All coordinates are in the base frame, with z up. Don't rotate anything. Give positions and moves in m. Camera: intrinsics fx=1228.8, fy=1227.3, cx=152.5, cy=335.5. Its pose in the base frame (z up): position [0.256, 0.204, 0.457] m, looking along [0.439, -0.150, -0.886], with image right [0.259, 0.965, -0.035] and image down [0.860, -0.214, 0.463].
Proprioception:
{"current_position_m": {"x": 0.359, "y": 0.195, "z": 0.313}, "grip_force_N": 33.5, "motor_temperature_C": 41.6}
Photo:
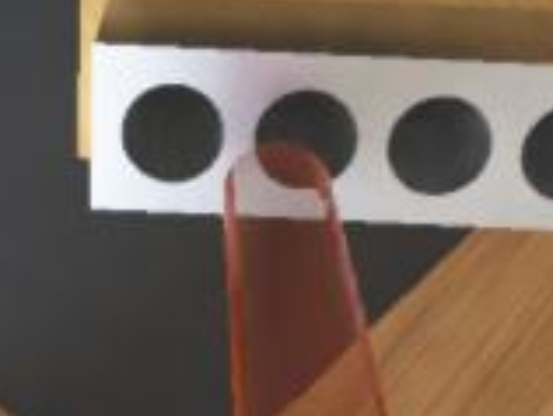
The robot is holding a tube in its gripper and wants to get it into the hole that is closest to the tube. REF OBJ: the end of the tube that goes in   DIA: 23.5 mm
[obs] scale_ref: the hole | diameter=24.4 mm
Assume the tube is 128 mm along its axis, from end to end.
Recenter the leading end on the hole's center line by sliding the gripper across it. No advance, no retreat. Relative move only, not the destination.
{"x": -0.001, "y": 0.009, "z": 0.000}
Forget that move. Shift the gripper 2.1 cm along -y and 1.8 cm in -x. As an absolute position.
{"x": 0.341, "y": 0.174, "z": 0.313}
